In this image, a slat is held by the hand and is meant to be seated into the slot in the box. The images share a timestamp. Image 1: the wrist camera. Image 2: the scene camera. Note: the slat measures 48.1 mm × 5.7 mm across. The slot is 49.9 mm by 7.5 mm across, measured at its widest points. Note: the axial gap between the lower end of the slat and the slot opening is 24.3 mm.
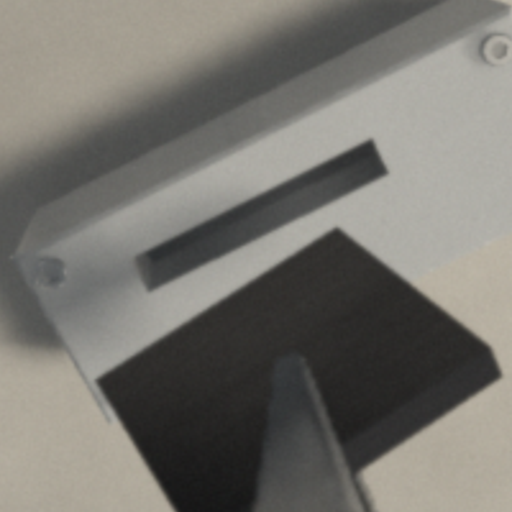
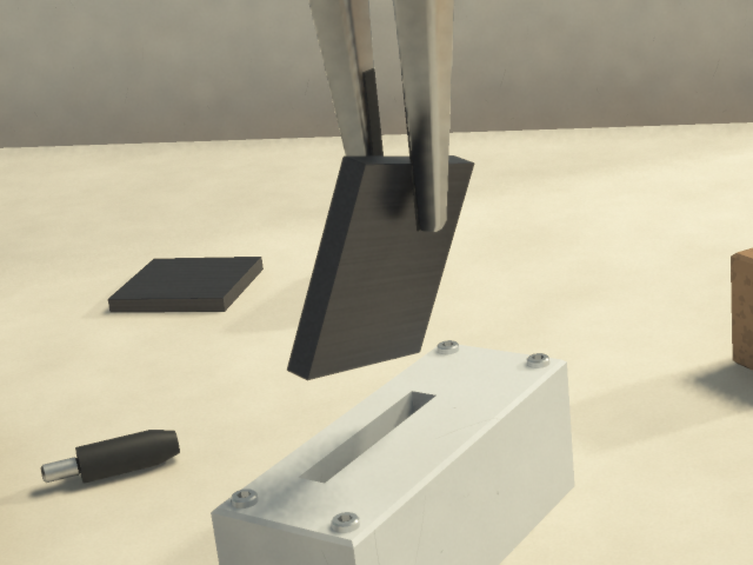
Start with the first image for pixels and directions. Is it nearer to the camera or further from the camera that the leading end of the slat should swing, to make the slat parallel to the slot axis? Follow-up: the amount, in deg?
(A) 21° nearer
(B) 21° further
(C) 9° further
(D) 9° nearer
C
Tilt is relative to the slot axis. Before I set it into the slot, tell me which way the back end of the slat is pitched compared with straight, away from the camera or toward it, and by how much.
Away from the camera by 9°
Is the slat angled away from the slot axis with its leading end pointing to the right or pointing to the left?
left
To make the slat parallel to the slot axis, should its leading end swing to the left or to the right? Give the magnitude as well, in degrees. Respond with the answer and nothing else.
20° right
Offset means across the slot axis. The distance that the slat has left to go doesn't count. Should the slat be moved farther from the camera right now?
No
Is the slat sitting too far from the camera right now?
Yes
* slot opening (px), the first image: [258, 217]
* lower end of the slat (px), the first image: [223, 314]
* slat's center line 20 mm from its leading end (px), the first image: [271, 367]
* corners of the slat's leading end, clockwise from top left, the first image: [93, 379], [336, 225], [348, 251], [109, 403]
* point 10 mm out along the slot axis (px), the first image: [260, 231]
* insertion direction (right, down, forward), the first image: [0.00, -0.29, 0.96]
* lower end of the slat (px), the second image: [357, 361]
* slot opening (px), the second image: [370, 434]
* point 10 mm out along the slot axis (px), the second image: [366, 396]
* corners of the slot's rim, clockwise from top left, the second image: [297, 477], [411, 390], [436, 395], [324, 483]
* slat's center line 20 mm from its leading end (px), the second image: [380, 278]
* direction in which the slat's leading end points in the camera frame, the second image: [-0.26, 0.93, 0.24]
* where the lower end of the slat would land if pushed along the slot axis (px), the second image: [368, 457]
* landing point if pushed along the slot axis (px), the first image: [221, 271]
